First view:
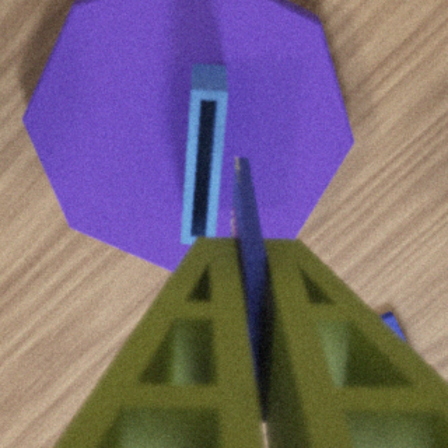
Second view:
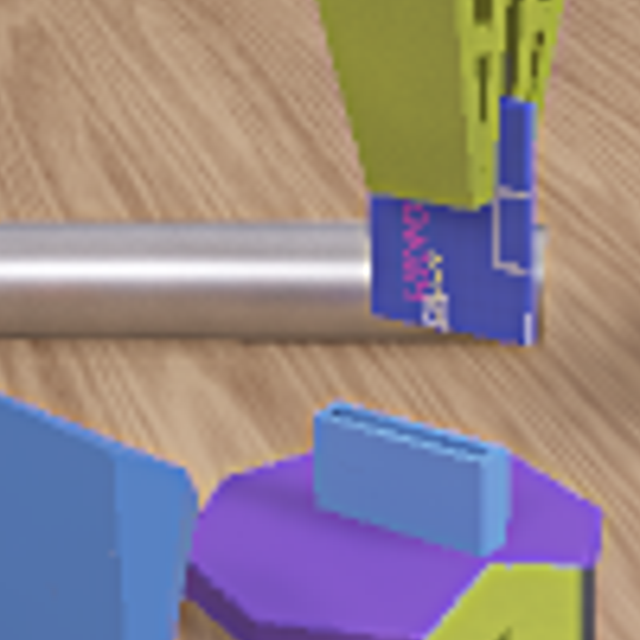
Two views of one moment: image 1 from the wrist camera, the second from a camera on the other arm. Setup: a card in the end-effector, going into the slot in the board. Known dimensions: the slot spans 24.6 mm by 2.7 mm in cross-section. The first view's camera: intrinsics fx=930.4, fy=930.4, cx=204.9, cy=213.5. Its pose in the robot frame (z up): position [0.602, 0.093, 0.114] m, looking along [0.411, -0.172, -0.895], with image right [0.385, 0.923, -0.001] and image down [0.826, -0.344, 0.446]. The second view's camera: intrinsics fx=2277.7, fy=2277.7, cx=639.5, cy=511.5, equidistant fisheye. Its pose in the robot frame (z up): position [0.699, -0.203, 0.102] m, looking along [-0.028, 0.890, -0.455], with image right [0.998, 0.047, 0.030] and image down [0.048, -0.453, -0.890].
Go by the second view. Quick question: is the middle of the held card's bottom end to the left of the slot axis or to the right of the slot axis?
right
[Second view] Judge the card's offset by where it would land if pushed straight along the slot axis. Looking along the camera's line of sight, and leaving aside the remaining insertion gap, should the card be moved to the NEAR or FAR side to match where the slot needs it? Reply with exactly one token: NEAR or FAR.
NEAR
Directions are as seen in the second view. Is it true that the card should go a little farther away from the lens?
No
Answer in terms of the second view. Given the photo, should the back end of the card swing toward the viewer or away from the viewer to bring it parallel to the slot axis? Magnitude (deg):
toward, 2°
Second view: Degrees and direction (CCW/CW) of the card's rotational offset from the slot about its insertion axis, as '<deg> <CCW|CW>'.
2 CCW
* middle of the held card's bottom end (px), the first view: (237, 230)
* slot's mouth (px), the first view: (203, 170)
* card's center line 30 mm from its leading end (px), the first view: (250, 334)
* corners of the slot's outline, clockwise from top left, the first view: (200, 99), (217, 100), (206, 237), (190, 236)
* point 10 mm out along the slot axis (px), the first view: (203, 196)
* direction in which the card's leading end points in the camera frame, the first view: [-0.02, -0.42, 0.91]
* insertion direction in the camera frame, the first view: [0.00, -0.45, 0.90]
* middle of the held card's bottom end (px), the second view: (452, 328)
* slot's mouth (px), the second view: (408, 431)
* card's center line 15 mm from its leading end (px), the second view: (450, 219)
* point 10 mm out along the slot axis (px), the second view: (407, 362)
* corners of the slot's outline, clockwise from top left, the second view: (327, 413), (339, 406), (491, 449), (480, 456)
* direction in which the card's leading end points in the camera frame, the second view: [-0.01, 0.91, 0.42]
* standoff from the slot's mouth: 13.6 mm
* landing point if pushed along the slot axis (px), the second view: (453, 422)
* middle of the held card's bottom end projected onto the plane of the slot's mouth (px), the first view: (234, 192)
